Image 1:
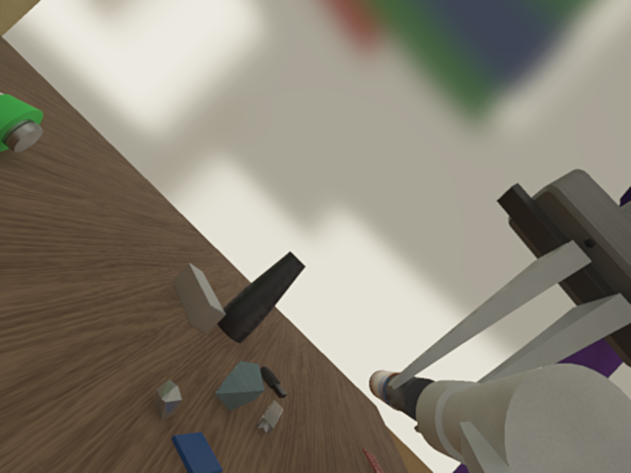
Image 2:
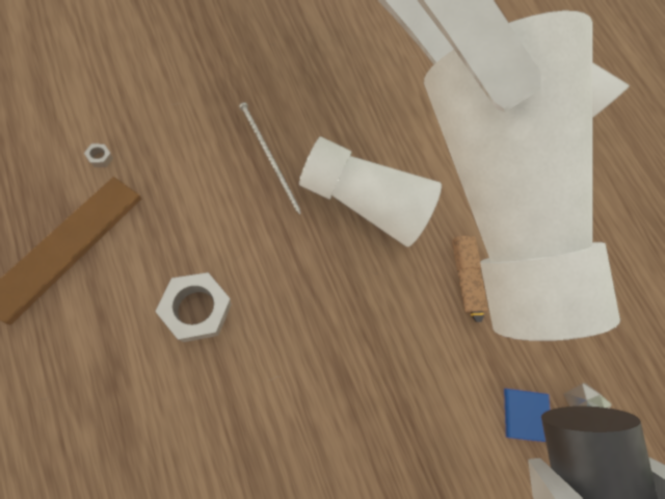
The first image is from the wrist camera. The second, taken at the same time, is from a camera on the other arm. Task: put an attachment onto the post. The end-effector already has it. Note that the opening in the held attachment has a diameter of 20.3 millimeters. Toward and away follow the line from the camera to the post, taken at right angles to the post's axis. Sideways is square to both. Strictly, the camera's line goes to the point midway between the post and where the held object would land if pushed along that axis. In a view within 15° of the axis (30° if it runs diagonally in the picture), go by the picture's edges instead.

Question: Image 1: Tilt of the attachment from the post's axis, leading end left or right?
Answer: Left
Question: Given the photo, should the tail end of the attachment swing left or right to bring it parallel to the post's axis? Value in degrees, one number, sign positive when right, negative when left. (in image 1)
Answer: -9.3
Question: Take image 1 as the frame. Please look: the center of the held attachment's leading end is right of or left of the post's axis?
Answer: Right
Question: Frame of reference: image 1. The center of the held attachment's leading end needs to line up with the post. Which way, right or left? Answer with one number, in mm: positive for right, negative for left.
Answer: -3
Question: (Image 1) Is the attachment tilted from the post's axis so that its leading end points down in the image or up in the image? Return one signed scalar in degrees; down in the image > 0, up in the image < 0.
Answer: 0.7
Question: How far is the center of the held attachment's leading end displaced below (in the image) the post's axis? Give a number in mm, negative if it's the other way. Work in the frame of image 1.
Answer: 3
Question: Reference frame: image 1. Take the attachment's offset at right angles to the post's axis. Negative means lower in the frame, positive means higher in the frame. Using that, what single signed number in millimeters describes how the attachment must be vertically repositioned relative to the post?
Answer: +3 mm
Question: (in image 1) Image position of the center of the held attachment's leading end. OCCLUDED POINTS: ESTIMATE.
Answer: (448, 416)
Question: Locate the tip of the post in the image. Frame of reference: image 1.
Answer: (426, 401)
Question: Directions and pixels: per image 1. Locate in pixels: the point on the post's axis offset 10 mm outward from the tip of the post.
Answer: (432, 403)
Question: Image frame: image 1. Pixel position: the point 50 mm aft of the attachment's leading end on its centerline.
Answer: (543, 440)
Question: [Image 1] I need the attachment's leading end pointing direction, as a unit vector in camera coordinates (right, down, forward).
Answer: [-0.12, 0.34, 0.93]
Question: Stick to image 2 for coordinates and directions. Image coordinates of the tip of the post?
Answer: (587, 417)
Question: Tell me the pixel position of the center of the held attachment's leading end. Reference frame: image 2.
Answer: (552, 324)
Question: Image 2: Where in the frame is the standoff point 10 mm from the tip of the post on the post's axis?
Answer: (578, 371)
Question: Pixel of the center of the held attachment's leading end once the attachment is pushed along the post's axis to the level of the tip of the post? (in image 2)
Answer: (571, 420)
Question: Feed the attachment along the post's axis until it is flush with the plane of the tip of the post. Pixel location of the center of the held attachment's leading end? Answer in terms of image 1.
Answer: (433, 409)
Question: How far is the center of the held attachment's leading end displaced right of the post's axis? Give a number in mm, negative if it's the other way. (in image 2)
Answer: -3
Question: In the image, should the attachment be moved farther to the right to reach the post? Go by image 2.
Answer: Yes
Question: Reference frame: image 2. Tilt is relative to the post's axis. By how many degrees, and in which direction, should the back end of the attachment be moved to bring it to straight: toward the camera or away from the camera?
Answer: 9.3°, away from the camera
